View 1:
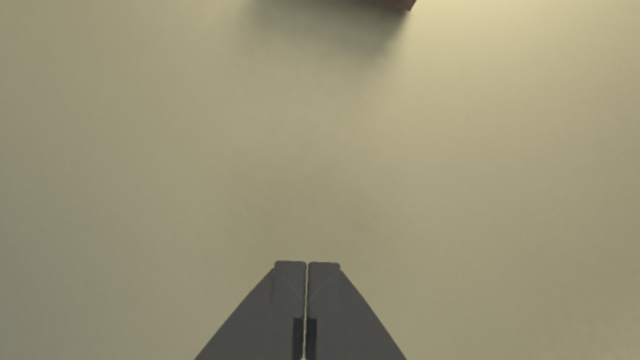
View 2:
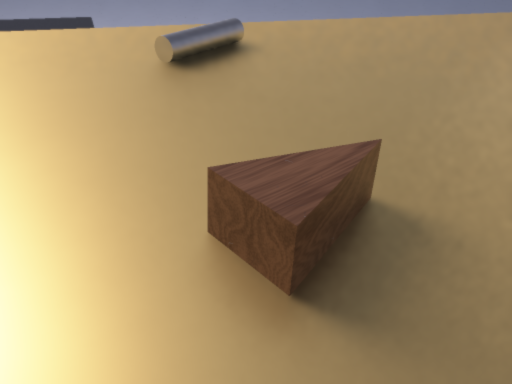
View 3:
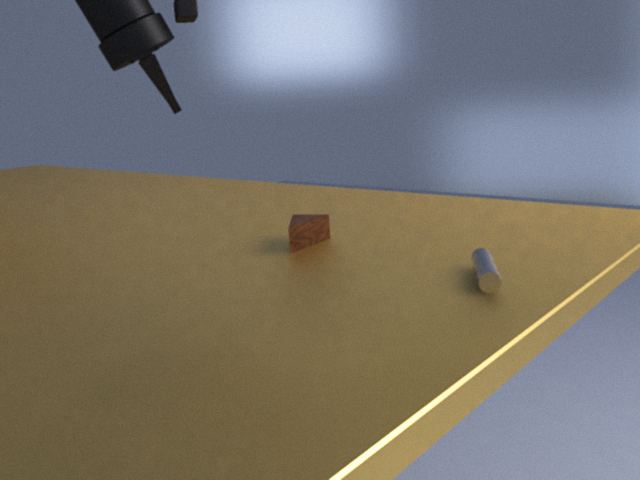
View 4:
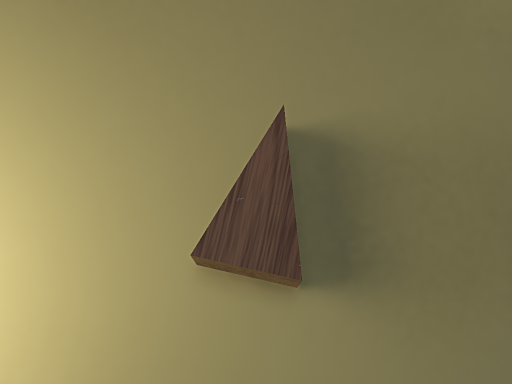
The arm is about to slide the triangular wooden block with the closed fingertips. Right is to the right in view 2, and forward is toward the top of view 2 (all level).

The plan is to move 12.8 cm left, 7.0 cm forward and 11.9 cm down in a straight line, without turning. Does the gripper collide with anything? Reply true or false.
false
